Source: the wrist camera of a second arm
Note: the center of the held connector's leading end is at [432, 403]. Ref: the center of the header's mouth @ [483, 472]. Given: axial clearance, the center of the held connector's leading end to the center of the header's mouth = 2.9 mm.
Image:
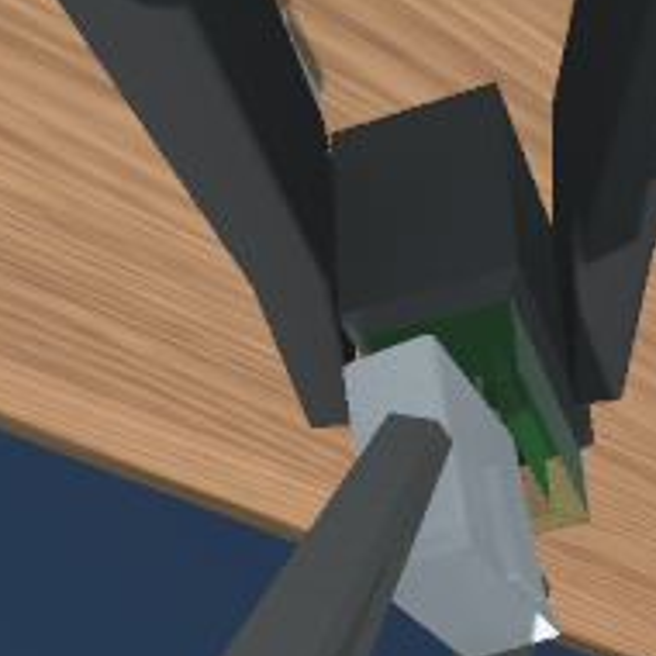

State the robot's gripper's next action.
Swing the held connector's back end 5 deg left and 5 deg towards the camera, pivoting on its leading end. Turn it 4 deg clockwise, as seen from its back end. Shift the held connector 0.0043 m right and 0.0159 m away from the camera. Then slide it straight in.
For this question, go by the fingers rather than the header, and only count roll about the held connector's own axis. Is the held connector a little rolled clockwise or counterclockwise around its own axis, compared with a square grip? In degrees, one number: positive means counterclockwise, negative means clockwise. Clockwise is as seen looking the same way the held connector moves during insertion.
2
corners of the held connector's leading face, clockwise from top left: [339, 364], [430, 329], [514, 437], [434, 465]
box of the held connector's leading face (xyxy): [339, 329, 514, 465]
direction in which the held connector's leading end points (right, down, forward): [-0.17, -0.90, 0.39]
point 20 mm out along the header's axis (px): [500, 647]
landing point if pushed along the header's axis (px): [430, 377]
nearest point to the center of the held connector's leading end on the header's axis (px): [486, 496]
